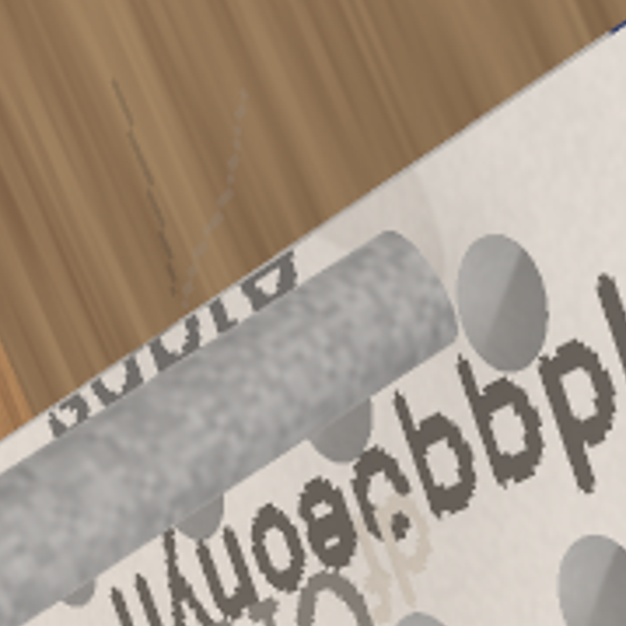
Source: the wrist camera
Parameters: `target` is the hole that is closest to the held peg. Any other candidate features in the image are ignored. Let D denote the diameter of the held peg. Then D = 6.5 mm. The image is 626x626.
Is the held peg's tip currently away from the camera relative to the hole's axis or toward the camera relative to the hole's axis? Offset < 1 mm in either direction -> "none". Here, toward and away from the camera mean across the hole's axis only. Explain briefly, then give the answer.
Leading end at [418, 288], hole at [501, 304]
Gap along the axis ≈ 3.4 mm
Pushed straight in, it lands at [466, 280]
Its miss has a component of 30.6 px away from the camera
Scale that way ≈ 12.54 px/mm
Offset = 30.6 / 12.54 = 2.4 mm
Answer: Away
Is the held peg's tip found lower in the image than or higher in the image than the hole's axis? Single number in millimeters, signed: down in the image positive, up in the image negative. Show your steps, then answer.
Leading end at [418, 288], hole at [501, 304]
Gap along the axis ≈ 3.4 mm
Pushed straight in, it lands at [466, 280]
Its miss has a component of 28.6 px up in the image
Scale that way ≈ 19.81 px/mm
Offset = 28.6 / 19.81 = 1.4 mm
Answer: -1.4
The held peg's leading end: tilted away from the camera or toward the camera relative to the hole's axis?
Toward
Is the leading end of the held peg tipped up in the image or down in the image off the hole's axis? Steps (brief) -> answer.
Leading end at [418, 288]
20 mm back along its center line: [103, 490]
If it were straight, that would be at [94, 337]
The difference has a component of 155.7 px down in the image
At about 21.6 px/mm, that's 155.7 / 21.6 = 7.2 mm
Its tail end leans asin(7.2 / 20) = 21° that way, so its leading end points up in the image
Answer: Up
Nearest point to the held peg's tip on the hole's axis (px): [453, 311]
